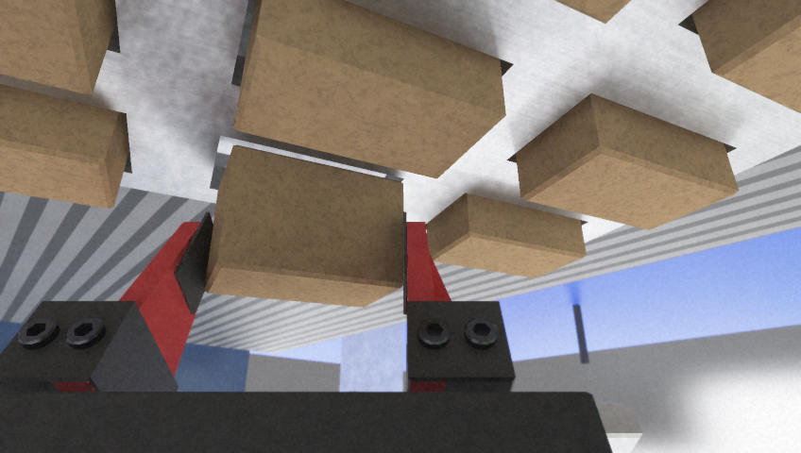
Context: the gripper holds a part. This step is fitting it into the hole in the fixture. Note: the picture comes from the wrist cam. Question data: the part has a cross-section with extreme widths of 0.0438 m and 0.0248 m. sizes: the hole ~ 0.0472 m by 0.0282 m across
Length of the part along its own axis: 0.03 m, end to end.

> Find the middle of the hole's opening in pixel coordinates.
[305, 183]
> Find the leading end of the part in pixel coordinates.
[310, 183]
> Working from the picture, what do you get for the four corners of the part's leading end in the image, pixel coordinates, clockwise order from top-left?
[237, 144], [398, 180], [364, 212], [222, 186]
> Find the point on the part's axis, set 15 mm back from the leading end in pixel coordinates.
[307, 235]
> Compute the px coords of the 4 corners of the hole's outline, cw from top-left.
[220, 135], [404, 178], [366, 218], [209, 188]
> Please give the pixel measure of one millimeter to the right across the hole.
3.7
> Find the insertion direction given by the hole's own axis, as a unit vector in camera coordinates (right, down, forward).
[0.00, -0.91, 0.41]
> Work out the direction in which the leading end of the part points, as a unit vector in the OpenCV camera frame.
[-0.02, -0.92, 0.38]
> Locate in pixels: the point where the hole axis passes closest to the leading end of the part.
[304, 187]
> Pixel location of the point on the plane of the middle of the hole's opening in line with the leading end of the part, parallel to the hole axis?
[310, 179]
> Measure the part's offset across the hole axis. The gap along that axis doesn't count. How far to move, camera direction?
2.6 mm away from the camera.
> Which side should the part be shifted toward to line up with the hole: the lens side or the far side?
the far side
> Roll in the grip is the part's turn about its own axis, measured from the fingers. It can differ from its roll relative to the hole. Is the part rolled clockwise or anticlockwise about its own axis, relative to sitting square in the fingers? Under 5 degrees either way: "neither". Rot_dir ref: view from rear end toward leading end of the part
Clockwise
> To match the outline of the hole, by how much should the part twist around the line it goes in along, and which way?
Anticlockwise, 2°.
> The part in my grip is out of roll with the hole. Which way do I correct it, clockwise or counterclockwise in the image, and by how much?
Counterclockwise, by 2°.
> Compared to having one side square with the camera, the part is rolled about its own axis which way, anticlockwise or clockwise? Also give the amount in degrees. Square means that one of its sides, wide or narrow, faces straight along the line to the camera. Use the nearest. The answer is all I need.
16 degrees clockwise
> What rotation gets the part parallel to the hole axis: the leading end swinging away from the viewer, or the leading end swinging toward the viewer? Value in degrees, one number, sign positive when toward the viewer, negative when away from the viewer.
-1
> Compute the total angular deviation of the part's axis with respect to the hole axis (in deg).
2
